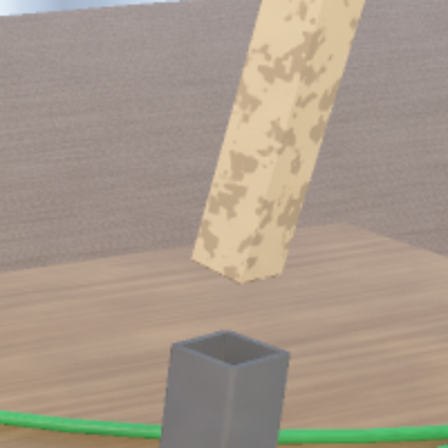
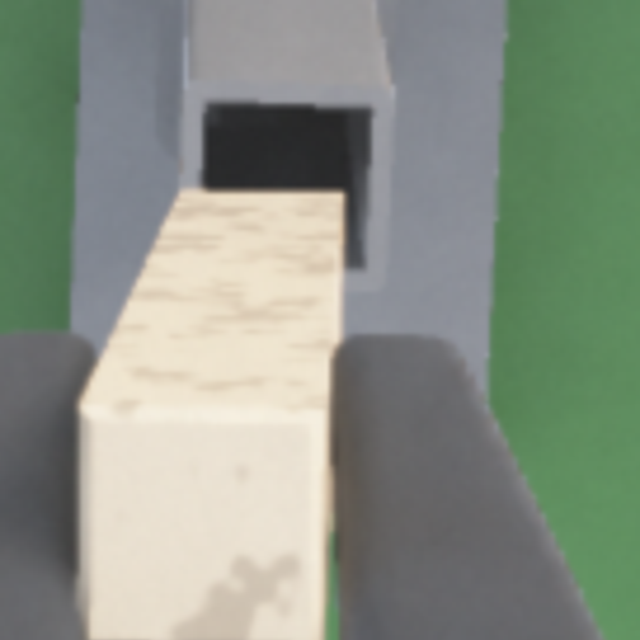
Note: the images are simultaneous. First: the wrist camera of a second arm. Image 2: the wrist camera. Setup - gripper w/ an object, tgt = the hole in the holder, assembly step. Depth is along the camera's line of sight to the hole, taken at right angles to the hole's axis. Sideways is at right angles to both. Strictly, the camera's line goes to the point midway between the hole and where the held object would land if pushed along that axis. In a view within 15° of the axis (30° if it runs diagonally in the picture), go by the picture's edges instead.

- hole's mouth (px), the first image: (230, 348)
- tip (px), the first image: (235, 269)
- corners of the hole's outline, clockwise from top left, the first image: (180, 345), (227, 332), (280, 352), (233, 365)
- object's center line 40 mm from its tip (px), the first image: (306, 24)
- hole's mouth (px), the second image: (285, 186)
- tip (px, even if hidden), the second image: (261, 272)
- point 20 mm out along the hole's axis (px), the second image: (290, 268)
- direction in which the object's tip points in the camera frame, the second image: [0.06, 0.01, 1.00]
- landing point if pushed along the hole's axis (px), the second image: (258, 220)
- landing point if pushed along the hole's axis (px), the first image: (225, 342)

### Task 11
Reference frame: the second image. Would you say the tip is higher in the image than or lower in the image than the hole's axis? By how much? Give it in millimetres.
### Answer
lower, 2.3 mm

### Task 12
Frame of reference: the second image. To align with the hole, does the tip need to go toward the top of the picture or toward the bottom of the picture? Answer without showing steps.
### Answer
up

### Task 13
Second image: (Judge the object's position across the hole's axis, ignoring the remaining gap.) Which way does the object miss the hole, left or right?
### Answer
left

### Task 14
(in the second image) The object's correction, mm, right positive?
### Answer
1.7 mm

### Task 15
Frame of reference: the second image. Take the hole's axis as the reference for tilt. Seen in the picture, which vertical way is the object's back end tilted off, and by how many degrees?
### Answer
Up, 8°

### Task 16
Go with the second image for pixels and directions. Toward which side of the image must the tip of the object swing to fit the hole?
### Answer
Left

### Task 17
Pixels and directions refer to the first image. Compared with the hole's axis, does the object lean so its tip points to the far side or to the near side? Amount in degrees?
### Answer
far side, 3 deg

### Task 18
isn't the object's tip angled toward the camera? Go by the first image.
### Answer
no
